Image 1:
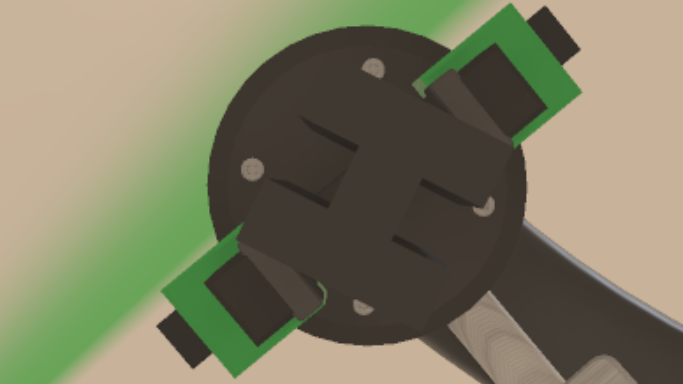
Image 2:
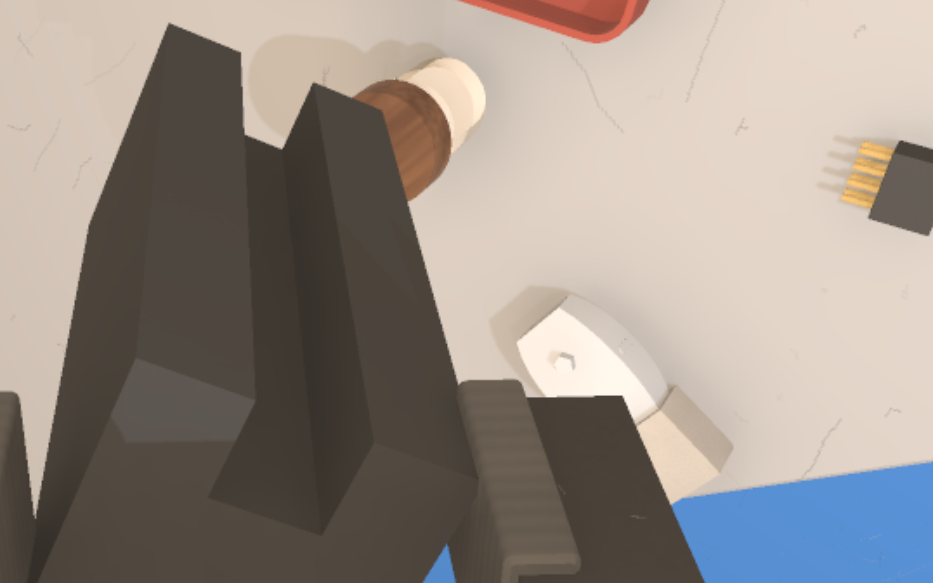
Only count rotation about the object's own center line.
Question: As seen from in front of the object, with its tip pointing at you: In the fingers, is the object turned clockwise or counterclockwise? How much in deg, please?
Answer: 24° counterclockwise
